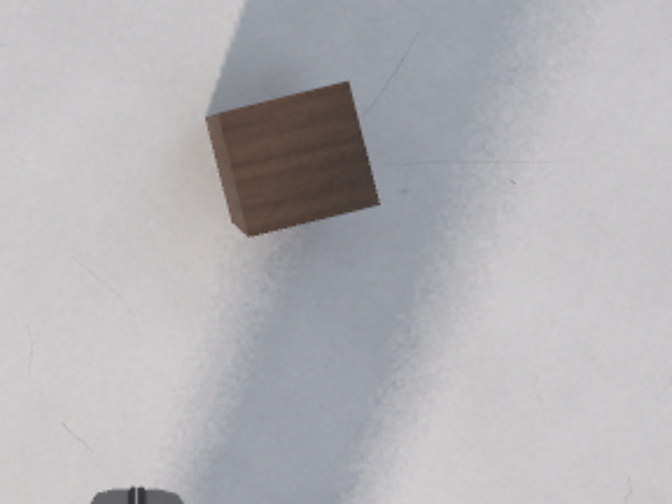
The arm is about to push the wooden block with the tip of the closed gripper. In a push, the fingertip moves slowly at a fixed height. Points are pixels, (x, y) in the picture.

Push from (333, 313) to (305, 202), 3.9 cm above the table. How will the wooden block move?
It slides along with almost no turn.
